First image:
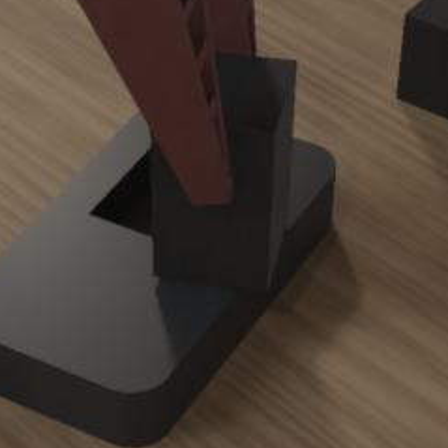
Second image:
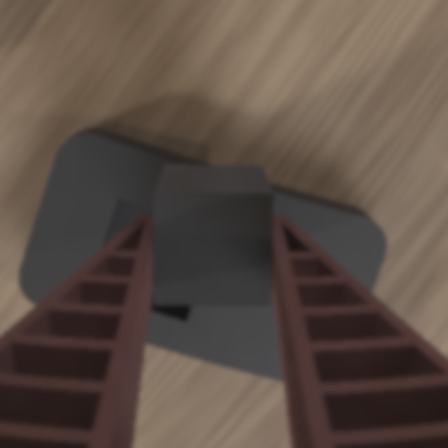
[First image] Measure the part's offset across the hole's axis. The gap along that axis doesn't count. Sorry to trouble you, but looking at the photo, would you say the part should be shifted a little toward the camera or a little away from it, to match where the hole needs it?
away
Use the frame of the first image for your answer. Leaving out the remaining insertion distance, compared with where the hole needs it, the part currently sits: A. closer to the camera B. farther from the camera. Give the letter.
A
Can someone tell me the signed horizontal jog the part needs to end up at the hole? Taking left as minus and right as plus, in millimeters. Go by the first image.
-11.8 mm
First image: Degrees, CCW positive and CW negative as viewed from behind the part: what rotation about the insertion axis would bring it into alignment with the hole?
-18°
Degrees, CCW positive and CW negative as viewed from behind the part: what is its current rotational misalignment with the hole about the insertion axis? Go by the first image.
18°
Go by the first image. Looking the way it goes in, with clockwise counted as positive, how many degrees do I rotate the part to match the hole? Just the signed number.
+18
